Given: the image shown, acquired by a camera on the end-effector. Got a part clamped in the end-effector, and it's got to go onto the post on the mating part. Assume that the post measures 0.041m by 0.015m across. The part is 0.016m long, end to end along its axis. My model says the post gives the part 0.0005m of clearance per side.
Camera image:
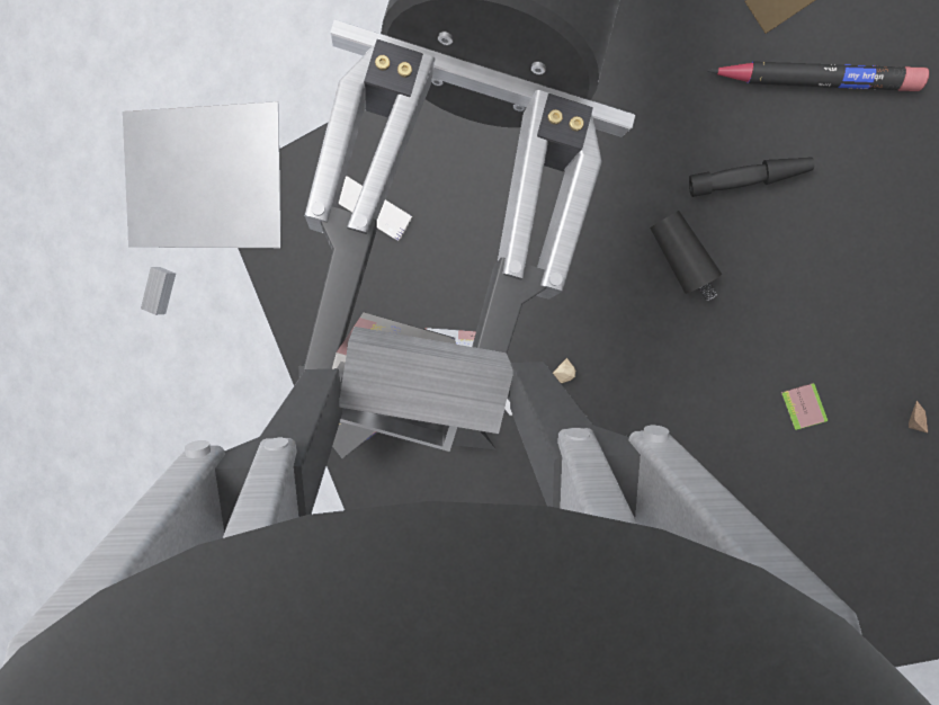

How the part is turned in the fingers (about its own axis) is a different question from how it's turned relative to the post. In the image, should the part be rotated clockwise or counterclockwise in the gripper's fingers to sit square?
counterclockwise

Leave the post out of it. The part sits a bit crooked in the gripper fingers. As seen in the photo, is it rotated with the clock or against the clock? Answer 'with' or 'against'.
with

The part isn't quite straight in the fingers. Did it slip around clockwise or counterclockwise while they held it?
It slipped around clockwise, 12 degrees.

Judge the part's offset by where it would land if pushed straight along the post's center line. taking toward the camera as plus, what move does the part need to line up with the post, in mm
-15 mm

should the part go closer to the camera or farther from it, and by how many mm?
farther from the camera, 15 mm

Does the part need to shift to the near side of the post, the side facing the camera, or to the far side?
far

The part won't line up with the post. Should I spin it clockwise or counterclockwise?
Spin it 6° clockwise.

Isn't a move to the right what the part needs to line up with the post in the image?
No

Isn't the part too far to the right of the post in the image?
Yes

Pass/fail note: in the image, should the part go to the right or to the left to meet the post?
To the left

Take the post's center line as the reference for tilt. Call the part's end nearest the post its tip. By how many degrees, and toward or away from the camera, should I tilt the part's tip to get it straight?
5 degrees, away from the camera.

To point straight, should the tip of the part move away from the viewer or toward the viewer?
away
